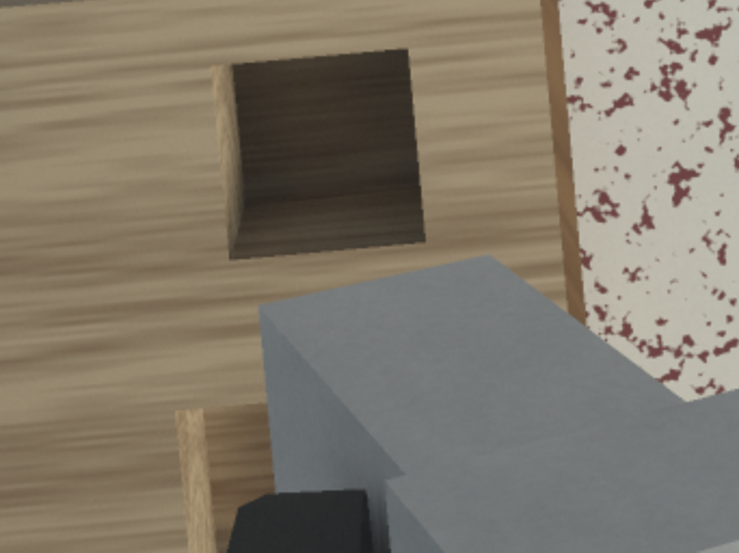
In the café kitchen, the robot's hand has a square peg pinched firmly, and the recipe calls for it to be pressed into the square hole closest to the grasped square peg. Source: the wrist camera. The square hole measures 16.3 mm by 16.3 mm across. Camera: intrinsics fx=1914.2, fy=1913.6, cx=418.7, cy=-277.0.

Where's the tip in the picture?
(385, 396)
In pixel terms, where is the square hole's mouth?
(318, 154)
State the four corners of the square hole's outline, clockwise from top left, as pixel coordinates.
(210, 66), (408, 48), (426, 242), (229, 260)
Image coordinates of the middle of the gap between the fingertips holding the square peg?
(633, 505)
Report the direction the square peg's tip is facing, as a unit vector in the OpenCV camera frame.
[-0.36, -0.03, 0.93]
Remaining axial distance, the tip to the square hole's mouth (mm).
32.6 mm
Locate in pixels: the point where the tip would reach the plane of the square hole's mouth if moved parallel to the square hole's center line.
(389, 238)
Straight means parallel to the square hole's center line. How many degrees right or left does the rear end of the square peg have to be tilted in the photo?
20° left.
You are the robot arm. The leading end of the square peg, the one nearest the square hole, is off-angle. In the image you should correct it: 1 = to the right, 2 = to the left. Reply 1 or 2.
1
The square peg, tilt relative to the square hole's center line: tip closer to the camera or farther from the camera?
Farther
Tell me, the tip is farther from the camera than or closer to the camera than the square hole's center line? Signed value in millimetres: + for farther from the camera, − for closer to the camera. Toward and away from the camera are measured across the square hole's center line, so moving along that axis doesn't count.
+6.5
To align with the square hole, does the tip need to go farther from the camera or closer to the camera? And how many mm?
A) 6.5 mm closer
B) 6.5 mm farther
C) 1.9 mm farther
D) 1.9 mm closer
A
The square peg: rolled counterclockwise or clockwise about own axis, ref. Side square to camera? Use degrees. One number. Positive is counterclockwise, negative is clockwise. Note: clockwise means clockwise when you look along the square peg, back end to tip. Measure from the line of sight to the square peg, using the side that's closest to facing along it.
-35
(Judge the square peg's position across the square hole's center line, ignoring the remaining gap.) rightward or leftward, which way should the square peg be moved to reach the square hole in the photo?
leftward
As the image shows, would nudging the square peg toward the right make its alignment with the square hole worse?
Yes
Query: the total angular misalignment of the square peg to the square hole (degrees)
20
